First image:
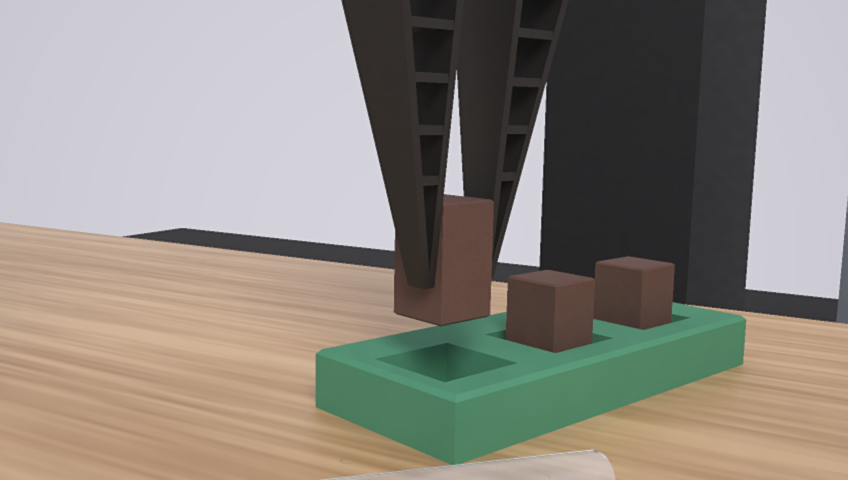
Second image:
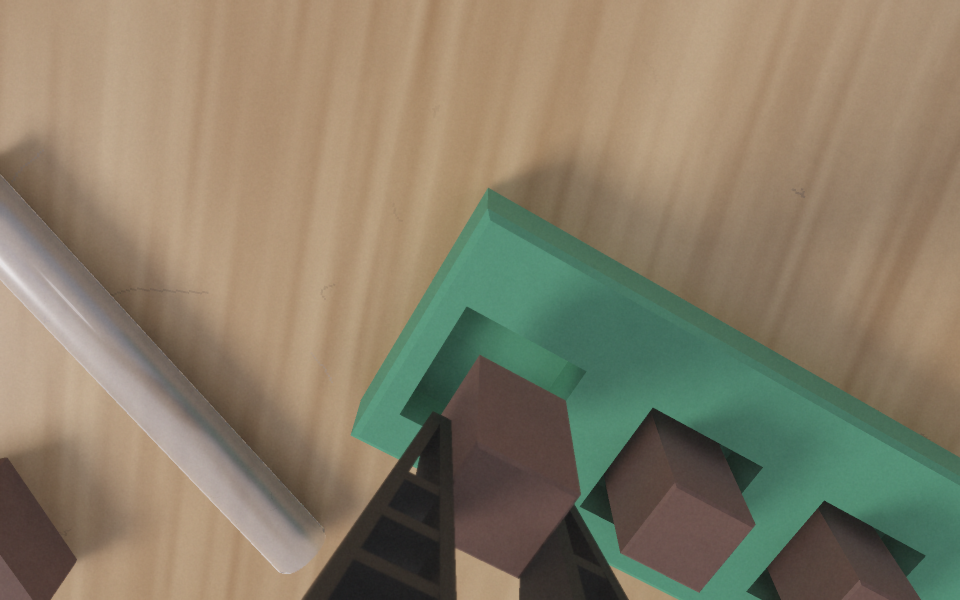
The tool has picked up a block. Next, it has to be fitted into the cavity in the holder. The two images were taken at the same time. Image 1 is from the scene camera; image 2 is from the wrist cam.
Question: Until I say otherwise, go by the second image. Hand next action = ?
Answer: It's lined up and straight, so guide it straight in.
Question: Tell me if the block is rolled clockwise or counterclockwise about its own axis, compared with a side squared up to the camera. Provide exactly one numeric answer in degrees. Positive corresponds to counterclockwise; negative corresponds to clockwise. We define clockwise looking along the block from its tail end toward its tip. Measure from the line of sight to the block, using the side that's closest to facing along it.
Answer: -31
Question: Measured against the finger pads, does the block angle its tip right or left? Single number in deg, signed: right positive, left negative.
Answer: 0
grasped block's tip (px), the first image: (441, 315)
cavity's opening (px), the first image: (446, 361)
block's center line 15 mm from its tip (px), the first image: (443, 250)
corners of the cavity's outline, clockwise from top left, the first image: (374, 358), (447, 342), (518, 363), (444, 382)
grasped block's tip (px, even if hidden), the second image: (497, 414)
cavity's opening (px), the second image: (491, 393)
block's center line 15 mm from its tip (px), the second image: (498, 466)
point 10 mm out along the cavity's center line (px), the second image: (491, 422)
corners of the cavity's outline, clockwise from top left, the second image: (466, 306), (586, 371), (515, 473), (399, 414)
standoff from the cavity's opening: 10.1 mm
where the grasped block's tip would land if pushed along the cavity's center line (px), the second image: (497, 385)
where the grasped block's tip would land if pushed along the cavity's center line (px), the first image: (440, 359)
